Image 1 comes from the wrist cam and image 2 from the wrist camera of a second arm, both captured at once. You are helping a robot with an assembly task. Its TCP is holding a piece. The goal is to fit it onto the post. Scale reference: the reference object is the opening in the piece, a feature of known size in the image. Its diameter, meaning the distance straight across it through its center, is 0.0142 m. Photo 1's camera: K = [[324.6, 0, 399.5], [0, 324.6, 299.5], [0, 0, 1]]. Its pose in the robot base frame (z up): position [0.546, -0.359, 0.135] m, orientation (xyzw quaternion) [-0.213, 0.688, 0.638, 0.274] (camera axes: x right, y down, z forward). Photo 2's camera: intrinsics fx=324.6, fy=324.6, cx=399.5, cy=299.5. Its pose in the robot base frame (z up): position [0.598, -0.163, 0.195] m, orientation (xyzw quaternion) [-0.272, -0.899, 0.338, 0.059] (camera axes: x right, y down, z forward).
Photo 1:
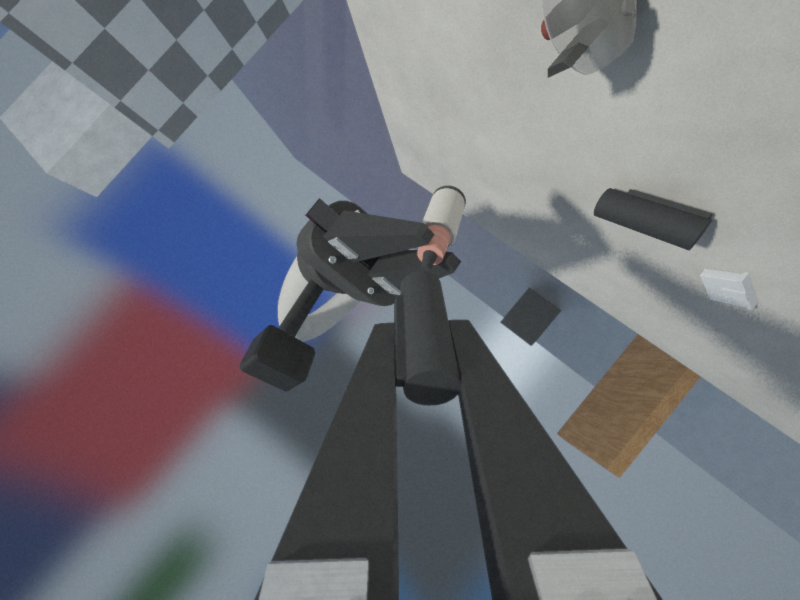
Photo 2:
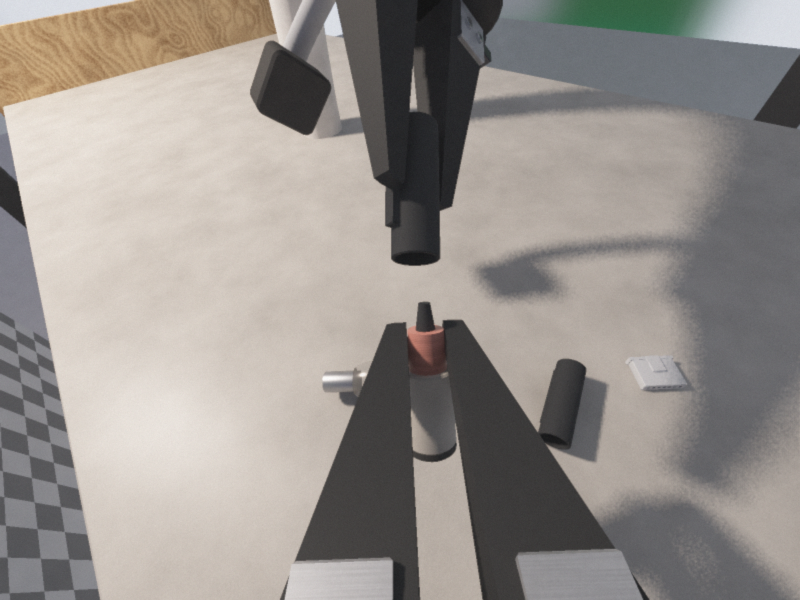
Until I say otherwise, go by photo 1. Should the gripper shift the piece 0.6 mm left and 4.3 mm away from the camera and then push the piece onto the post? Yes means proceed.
No. Swing the piece's tail end 15° left and 16° away from the camera, pivoting on its leading end. Then make that move, and push it straight on.
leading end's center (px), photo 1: (420, 287)
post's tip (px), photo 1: (425, 269)
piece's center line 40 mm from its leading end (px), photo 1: (429, 365)
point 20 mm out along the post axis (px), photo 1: (413, 304)
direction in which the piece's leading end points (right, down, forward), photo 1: [-0.02, -0.63, 0.78]
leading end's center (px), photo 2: (415, 259)
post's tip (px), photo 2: (424, 302)
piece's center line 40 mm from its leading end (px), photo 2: (415, 150)
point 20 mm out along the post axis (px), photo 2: (421, 240)
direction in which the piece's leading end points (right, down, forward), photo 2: [0.00, 0.98, -0.18]
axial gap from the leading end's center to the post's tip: 14.0 mm
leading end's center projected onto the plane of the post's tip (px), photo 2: (417, 300)
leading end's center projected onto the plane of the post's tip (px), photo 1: (428, 263)

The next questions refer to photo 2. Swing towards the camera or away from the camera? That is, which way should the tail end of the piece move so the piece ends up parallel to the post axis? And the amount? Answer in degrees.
towards, 22°

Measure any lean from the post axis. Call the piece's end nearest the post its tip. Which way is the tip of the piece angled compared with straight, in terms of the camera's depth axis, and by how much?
Toward the camera, 22°

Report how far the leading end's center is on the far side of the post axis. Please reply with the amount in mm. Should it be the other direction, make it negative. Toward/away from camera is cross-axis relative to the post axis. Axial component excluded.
3.8
